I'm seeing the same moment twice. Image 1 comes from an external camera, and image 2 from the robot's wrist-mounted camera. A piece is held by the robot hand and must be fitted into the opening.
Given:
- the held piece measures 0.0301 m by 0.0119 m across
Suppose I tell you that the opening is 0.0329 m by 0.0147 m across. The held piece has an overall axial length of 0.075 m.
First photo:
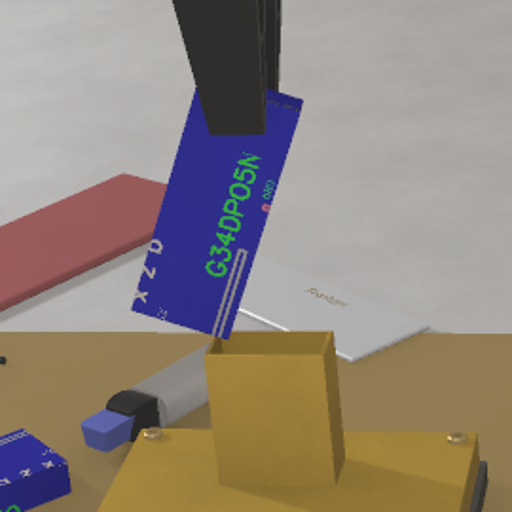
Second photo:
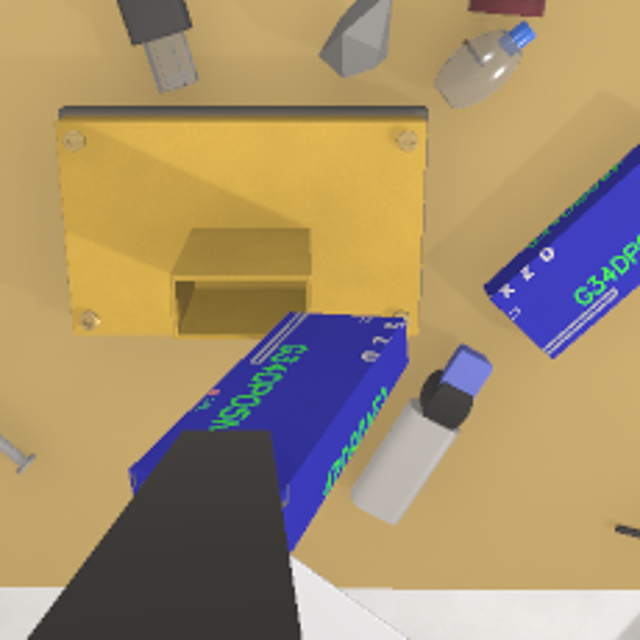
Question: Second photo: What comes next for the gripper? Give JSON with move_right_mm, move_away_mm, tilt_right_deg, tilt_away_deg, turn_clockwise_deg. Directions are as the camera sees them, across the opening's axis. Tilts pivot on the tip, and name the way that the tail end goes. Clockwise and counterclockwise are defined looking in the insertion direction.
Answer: {"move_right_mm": -27.3, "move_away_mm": -4.4, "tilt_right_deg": 22, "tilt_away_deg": -3, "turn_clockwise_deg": 6}
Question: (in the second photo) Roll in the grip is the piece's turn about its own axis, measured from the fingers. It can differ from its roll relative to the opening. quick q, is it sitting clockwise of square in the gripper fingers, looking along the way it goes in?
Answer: no
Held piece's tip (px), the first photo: [182, 317]
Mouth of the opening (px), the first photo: [268, 342]
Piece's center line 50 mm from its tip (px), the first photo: [227, 168]
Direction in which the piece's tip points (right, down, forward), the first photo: [-0.27, 0.87, 0.42]
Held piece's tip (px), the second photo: [348, 336]
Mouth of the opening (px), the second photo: [241, 307]
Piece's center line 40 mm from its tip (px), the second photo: [285, 413]
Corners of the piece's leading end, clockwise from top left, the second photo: [290, 311], [405, 317], [409, 362], [295, 354]
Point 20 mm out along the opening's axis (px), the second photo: [234, 339]
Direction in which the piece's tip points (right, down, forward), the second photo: [0.37, -0.31, 0.87]
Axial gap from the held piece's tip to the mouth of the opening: 5.6 mm
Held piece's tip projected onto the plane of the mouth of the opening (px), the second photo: [347, 327]
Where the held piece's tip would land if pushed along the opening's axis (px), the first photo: [184, 334]
